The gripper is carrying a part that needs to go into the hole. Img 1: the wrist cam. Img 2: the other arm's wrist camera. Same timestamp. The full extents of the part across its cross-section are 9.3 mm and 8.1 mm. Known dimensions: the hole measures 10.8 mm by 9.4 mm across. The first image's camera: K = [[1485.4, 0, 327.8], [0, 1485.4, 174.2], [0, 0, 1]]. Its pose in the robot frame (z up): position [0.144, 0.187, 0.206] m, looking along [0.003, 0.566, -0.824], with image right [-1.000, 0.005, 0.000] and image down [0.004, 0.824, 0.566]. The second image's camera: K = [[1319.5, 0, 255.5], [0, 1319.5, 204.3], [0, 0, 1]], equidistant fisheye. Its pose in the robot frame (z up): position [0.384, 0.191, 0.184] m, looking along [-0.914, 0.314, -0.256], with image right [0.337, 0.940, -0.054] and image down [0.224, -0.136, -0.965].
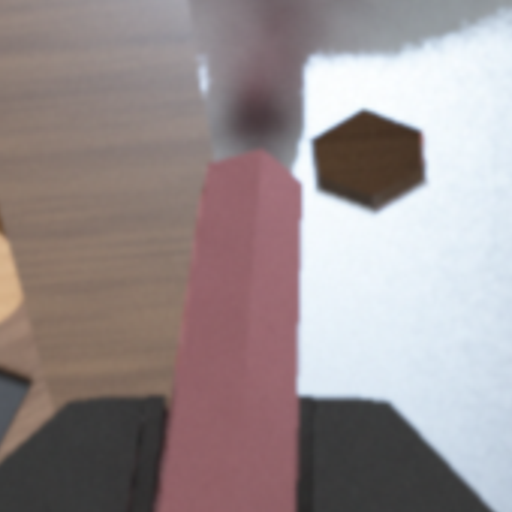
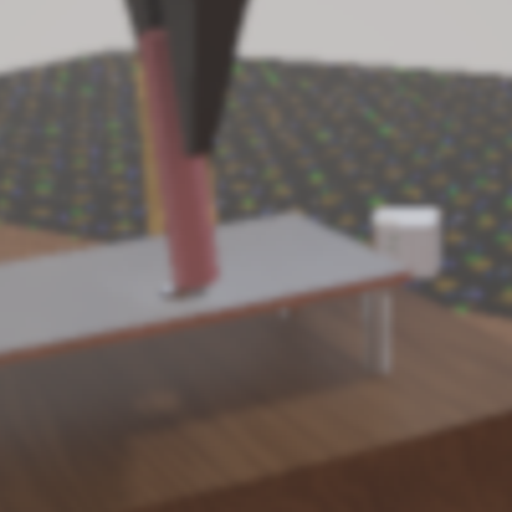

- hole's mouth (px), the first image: x=368, y=162
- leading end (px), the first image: x=250, y=196
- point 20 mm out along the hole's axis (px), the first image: x=374, y=312
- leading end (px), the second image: x=196, y=281
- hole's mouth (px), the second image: x=184, y=291
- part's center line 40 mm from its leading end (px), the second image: x=169, y=78
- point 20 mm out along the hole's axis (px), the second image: x=177, y=195
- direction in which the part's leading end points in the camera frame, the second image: [0.12, 0.95, 0.28]
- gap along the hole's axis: 5.2 mm
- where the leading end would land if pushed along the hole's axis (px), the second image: x=198, y=306
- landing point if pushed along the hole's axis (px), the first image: x=253, y=161

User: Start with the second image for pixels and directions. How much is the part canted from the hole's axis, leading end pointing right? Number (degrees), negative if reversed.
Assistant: 4

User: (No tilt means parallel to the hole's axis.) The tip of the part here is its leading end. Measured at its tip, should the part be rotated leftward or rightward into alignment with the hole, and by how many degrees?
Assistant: Leftward, 4°

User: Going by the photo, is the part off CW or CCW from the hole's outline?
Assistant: It's off 18° CW.

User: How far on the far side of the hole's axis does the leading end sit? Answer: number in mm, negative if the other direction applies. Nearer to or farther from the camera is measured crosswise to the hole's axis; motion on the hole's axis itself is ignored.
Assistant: -9.6

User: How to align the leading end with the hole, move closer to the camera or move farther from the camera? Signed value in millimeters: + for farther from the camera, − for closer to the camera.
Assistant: 9.6

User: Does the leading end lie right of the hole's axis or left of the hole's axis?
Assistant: right

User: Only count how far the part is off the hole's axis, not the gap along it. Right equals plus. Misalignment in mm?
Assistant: 2.5 mm

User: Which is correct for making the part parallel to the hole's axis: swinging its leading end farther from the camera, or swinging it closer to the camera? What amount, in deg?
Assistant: closer, 1°
